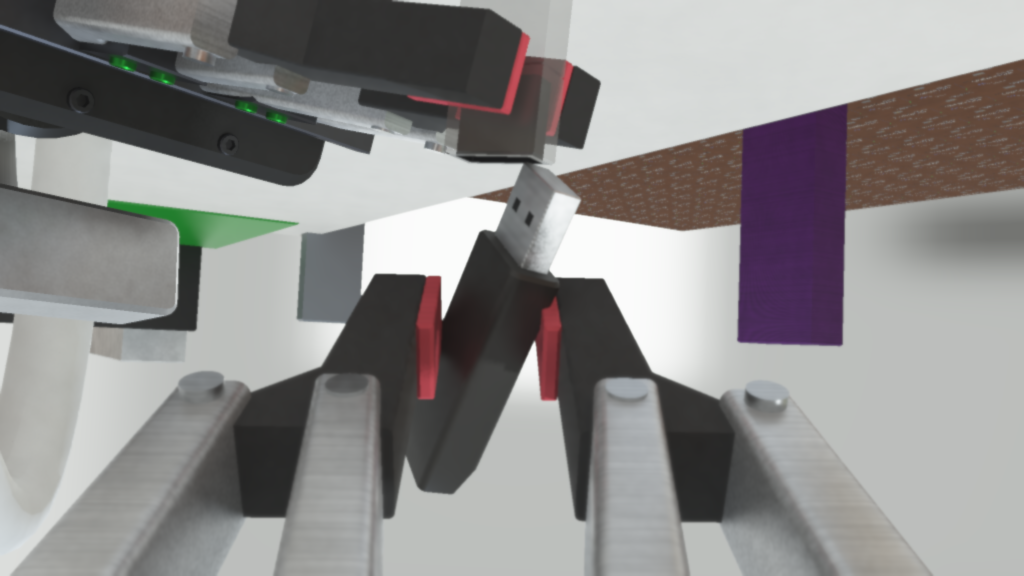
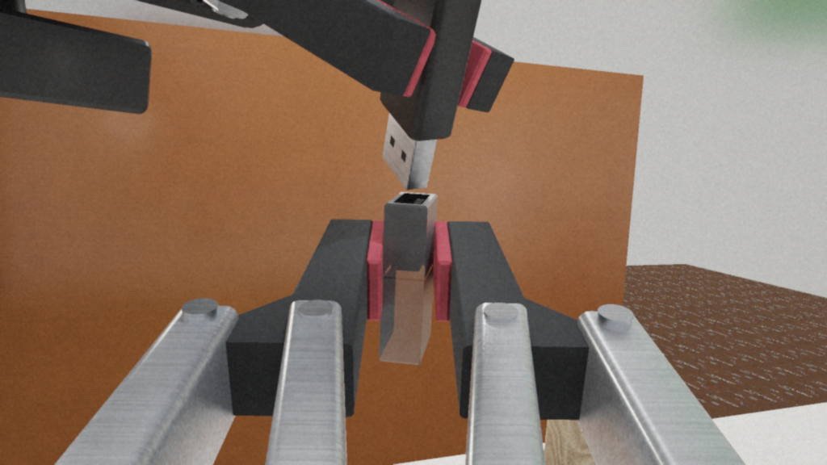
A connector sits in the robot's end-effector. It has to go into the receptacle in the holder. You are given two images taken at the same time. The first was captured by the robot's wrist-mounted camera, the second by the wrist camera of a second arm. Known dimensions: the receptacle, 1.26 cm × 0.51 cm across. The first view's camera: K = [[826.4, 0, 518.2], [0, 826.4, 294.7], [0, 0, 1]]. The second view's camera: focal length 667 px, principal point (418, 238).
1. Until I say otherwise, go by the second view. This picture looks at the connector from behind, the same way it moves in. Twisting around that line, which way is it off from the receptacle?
Counterclockwise.
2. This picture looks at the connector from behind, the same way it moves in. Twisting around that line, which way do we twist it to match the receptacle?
Clockwise.
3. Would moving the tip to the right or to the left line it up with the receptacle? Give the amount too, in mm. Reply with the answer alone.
2 mm right
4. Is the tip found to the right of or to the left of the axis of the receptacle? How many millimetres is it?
2 mm left
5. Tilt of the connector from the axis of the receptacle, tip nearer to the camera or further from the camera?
further
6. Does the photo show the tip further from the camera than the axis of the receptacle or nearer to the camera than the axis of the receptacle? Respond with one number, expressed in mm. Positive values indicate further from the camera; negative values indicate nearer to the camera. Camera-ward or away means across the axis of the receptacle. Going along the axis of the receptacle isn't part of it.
11
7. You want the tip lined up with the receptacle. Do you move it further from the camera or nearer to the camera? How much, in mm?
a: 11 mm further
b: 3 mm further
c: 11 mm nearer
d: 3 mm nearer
c
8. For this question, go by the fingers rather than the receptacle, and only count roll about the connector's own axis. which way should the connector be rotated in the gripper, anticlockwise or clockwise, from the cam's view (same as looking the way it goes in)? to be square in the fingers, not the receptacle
anticlockwise
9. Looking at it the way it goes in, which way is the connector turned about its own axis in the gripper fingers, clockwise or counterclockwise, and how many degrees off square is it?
19.9° clockwise
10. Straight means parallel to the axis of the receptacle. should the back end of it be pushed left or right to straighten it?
left
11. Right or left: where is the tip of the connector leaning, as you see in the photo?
left
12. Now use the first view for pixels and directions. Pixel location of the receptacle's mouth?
(498, 159)
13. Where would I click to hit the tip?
(552, 179)
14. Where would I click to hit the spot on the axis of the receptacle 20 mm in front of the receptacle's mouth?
(484, 292)
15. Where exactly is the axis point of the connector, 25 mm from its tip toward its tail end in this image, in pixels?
(486, 330)
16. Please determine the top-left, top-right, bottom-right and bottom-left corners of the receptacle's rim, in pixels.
(454, 155), (529, 156), (544, 164), (470, 162)
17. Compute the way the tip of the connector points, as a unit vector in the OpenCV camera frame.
[0.38, -0.86, -0.33]
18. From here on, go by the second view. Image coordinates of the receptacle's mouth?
(412, 198)
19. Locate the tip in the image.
(403, 172)
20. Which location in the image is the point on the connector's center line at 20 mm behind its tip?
(421, 79)
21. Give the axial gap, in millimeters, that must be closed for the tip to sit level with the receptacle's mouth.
3 mm
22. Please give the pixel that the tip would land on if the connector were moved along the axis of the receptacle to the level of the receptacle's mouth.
(403, 189)
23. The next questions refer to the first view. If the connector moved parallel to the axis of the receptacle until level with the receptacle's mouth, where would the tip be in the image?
(554, 155)
